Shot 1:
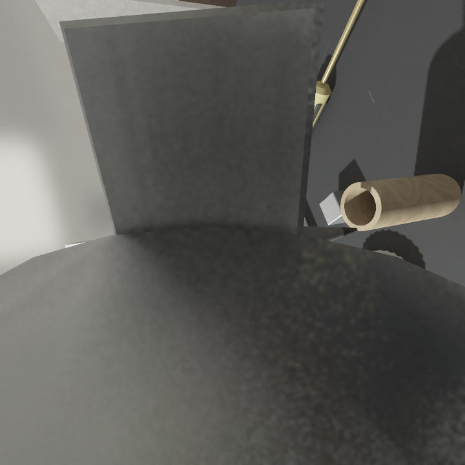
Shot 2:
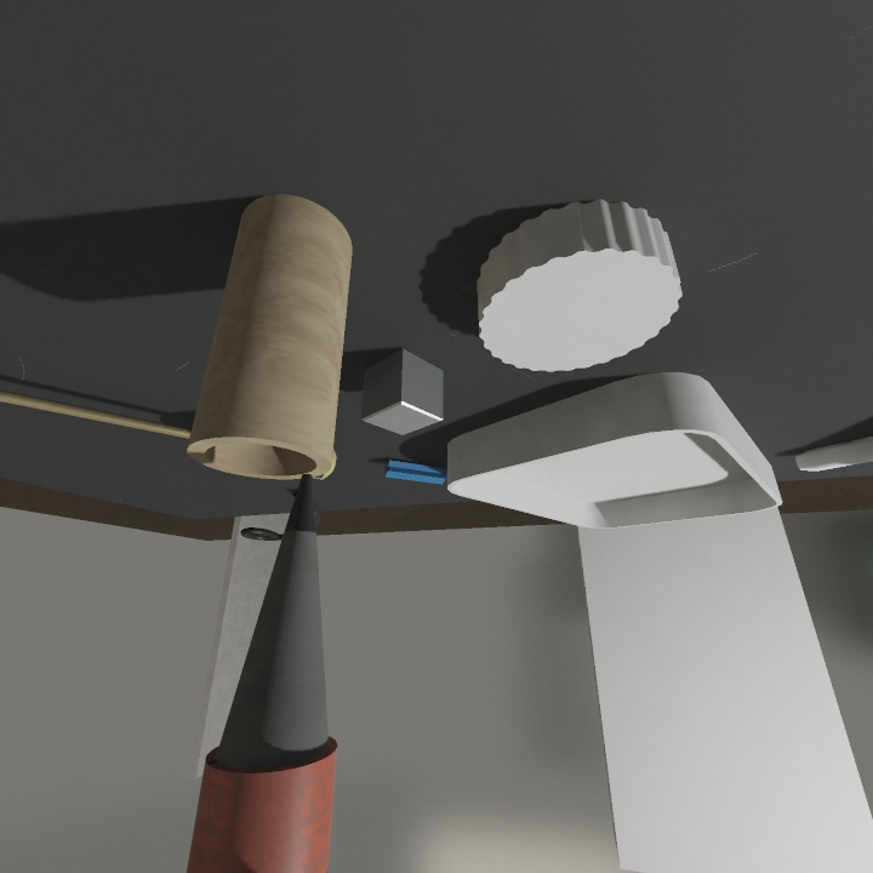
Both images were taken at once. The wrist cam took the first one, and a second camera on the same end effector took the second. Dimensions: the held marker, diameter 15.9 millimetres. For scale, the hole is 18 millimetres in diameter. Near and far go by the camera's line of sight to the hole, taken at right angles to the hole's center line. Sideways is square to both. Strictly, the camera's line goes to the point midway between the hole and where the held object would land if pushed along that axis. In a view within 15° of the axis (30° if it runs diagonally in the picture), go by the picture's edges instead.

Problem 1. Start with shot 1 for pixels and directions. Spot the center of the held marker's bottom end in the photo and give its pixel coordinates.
(356, 229)
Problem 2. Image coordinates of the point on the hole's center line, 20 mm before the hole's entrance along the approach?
(323, 212)
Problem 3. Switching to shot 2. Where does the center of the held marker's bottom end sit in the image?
(307, 475)
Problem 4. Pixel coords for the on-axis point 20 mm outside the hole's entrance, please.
(243, 583)
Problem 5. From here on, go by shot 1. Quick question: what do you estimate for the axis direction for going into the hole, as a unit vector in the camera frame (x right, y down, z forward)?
[0.95, -0.15, 0.27]
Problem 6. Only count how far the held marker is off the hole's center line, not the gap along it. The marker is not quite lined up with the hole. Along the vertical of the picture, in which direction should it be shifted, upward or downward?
Upward
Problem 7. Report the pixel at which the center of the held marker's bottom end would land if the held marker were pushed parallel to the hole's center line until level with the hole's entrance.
(362, 228)
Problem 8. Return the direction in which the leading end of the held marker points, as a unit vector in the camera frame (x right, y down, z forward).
[0.95, -0.14, 0.27]
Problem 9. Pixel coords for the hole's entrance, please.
(358, 207)
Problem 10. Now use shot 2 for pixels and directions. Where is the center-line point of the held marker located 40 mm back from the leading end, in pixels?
(270, 781)
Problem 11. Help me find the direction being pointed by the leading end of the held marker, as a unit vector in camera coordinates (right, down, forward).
[0.00, -0.93, 0.36]
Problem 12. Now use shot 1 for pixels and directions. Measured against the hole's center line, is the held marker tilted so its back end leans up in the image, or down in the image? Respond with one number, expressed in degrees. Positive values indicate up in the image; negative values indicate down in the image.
+0.3
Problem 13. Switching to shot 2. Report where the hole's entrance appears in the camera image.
(263, 461)
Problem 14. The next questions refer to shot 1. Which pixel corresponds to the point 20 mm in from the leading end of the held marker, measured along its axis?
(319, 235)
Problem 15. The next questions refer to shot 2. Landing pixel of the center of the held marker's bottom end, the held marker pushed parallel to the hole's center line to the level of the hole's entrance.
(309, 453)
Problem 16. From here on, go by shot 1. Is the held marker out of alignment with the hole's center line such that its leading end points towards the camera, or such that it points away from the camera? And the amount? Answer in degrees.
Towards, 0.2 degrees
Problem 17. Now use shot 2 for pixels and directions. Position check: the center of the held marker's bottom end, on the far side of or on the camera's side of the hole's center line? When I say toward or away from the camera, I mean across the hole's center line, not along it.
Camera's side
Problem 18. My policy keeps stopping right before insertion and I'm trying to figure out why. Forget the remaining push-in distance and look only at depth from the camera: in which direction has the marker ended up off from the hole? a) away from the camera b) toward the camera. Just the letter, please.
b
